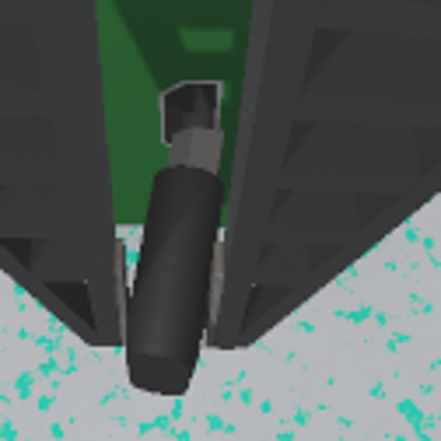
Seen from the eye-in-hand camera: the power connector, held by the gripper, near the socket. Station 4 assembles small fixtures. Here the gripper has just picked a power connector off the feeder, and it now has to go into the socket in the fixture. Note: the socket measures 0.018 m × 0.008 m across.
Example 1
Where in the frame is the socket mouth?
(189, 119)
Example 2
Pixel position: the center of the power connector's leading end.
(196, 156)
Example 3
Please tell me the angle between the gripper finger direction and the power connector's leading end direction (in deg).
93.4°
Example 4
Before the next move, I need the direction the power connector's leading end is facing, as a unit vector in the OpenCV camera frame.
[0.17, -0.93, 0.33]
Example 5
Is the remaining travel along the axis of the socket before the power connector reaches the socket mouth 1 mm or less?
No
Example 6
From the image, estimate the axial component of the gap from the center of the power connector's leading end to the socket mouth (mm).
7 mm
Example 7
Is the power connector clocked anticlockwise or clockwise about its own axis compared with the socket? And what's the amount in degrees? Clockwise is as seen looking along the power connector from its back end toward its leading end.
Clockwise, 0.6°
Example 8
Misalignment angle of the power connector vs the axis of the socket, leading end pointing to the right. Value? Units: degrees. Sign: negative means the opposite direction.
8.5
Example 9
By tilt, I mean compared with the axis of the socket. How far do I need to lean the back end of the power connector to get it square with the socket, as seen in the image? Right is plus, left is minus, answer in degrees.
8.5°
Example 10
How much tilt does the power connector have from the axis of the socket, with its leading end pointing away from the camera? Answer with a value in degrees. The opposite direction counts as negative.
-3.2
